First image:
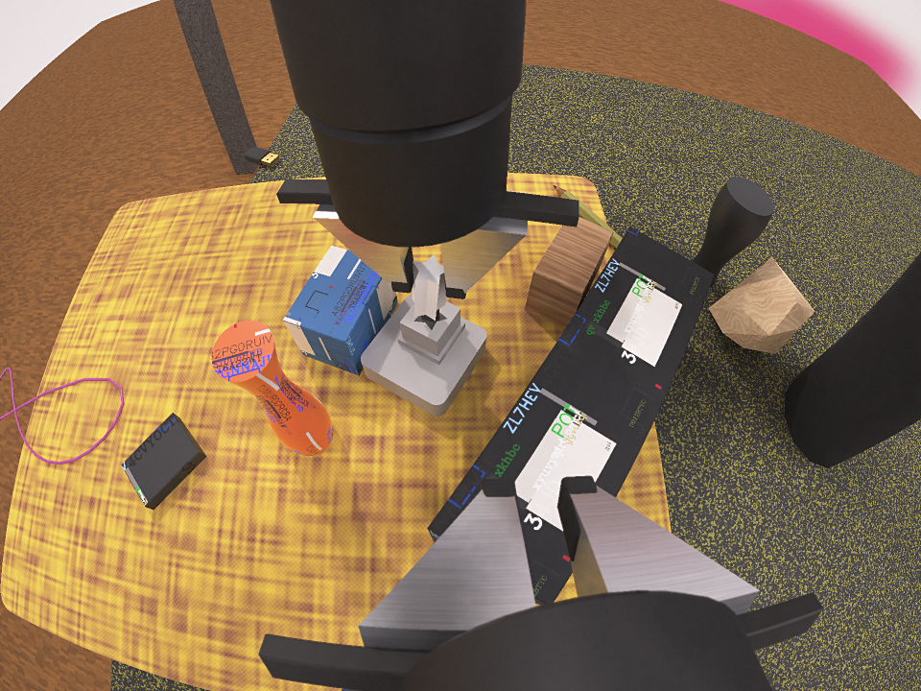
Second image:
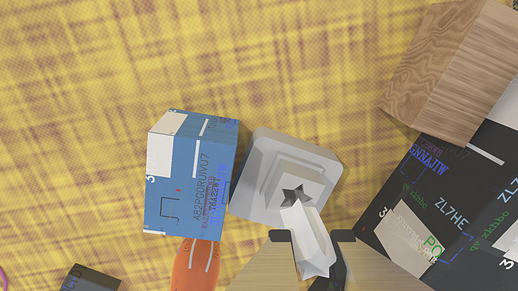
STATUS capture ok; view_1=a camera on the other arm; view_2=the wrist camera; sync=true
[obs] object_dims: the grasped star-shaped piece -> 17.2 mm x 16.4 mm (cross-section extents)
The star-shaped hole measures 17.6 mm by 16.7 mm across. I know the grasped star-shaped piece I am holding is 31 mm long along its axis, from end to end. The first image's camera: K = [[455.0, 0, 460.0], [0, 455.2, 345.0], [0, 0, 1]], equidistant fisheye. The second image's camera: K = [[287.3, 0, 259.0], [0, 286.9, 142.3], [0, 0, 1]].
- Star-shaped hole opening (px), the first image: [430, 315]
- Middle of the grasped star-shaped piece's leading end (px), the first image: [427, 306]
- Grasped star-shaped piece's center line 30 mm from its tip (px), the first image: [430, 271]
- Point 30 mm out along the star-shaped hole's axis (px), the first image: [427, 279]
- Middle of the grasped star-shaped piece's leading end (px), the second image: [297, 213]
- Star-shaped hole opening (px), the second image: [295, 198]
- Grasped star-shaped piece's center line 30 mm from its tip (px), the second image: [316, 264]
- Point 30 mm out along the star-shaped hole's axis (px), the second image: [306, 239]
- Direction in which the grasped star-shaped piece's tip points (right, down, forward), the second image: [-0.13, -0.41, 0.90]
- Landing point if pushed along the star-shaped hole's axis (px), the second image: [293, 200]
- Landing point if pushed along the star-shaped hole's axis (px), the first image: [428, 317]
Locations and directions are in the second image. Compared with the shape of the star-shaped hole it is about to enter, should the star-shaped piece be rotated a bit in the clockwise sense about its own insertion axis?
Yes
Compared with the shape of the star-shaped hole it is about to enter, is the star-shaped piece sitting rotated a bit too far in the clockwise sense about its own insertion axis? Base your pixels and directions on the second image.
No
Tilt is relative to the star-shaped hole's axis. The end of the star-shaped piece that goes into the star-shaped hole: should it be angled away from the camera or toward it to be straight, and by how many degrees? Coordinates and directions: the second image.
Away from the camera, 3°
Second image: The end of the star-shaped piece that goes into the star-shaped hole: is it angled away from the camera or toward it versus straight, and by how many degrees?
Toward the camera, 3°
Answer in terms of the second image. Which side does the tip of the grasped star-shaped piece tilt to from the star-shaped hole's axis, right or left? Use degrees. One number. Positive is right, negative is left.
-4
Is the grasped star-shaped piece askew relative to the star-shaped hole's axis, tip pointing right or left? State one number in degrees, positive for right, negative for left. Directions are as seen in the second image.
-4
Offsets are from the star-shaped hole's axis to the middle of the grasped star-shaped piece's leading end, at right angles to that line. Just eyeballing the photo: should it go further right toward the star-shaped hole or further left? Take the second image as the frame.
It should go further right.
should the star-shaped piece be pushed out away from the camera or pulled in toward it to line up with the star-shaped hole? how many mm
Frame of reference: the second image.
pulled in toward the camera, 1.4 mm
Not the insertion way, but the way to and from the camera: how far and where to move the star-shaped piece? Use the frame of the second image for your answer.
1.4 mm closer to the camera
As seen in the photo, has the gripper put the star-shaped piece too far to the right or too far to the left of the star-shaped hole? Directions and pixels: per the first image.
It has put it too far to the left.
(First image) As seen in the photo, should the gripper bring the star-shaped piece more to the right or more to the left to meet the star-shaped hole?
It should bring it more to the right.
